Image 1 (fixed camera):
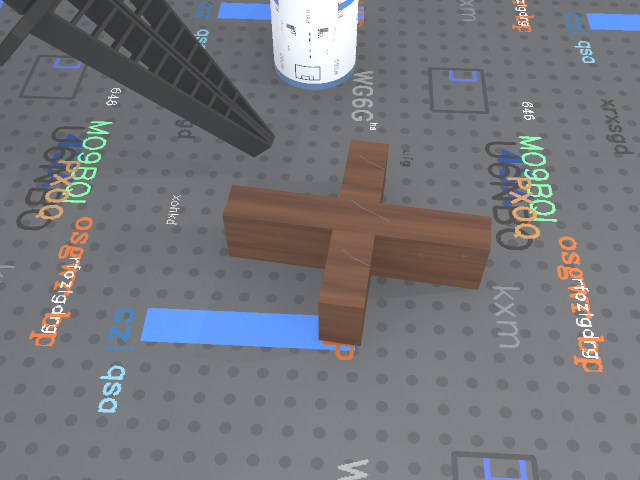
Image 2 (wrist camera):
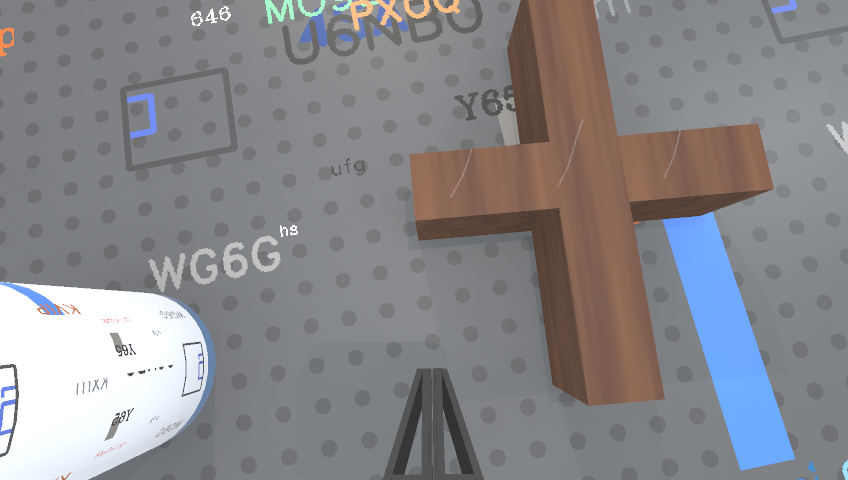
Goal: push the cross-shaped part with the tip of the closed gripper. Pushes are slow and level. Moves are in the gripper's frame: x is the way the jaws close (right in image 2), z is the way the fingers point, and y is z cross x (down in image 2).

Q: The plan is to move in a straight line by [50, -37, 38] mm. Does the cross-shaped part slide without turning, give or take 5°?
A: No.
